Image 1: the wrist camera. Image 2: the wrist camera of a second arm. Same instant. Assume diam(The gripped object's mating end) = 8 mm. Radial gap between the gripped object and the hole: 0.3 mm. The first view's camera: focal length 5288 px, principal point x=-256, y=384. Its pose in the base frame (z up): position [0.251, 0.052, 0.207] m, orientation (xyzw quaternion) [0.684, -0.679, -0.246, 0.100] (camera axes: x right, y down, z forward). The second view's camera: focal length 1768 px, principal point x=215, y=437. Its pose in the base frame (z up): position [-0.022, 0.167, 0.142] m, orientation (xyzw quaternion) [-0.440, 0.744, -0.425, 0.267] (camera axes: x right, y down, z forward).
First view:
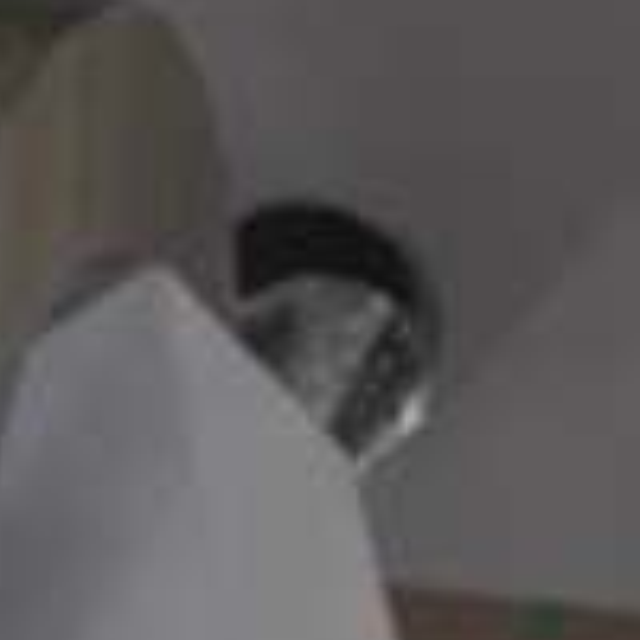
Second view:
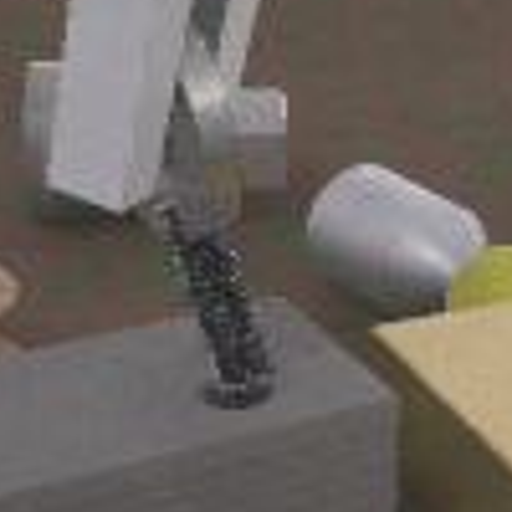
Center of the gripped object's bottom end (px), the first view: x=327, y=378
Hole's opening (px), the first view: x=303, y=316
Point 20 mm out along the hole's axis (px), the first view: x=239, y=586
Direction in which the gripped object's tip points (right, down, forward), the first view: [0.37, -0.15, 0.92]
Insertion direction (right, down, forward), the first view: [0.20, -0.47, 0.86]
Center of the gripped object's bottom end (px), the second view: x=247, y=380
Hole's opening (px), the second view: x=234, y=390
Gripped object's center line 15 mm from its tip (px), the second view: x=210, y=274
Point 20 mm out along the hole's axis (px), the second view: x=231, y=251
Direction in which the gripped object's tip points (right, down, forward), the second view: [0.32, 0.90, 0.28]
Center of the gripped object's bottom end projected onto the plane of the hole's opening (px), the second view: x=247, y=393
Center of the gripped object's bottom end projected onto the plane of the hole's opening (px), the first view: x=332, y=354
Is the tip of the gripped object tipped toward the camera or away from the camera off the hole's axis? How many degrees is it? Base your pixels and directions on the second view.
12° toward
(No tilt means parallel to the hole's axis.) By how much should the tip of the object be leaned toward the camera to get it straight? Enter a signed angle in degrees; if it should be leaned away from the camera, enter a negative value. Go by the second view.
-12°
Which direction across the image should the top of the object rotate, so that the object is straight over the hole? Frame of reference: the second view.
Right
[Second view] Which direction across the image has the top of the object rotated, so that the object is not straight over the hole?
Left
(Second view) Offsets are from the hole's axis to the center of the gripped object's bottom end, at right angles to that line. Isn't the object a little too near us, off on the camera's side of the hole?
Yes
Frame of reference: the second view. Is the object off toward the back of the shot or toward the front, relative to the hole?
Toward the front
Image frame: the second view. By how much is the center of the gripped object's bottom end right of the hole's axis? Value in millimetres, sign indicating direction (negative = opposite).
2
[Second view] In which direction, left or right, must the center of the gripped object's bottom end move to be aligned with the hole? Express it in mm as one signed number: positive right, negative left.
-2
